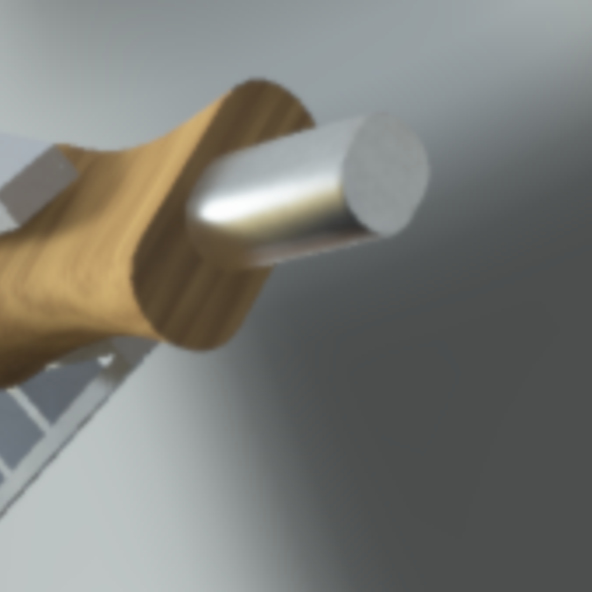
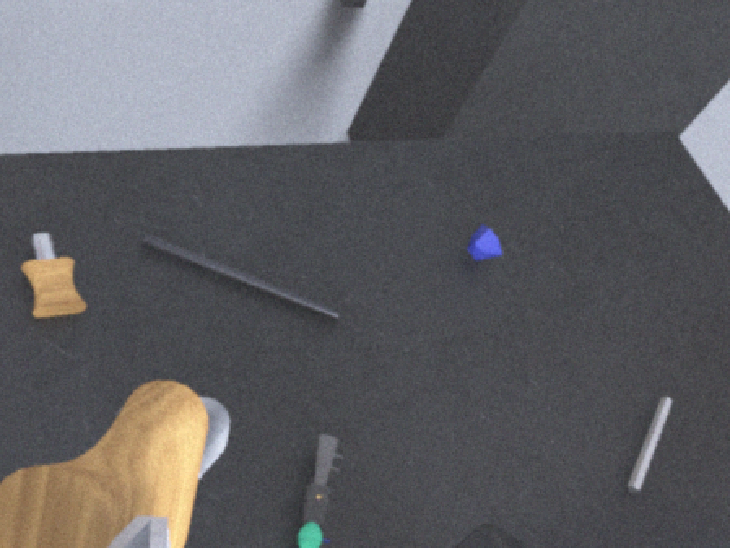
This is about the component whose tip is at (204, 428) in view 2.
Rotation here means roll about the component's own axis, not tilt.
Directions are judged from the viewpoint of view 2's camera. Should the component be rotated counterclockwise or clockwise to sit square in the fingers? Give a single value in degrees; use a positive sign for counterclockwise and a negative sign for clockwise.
+14
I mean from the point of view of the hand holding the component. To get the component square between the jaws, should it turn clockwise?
No
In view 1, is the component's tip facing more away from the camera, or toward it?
Toward
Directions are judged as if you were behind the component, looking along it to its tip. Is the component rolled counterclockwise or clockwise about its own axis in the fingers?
Clockwise
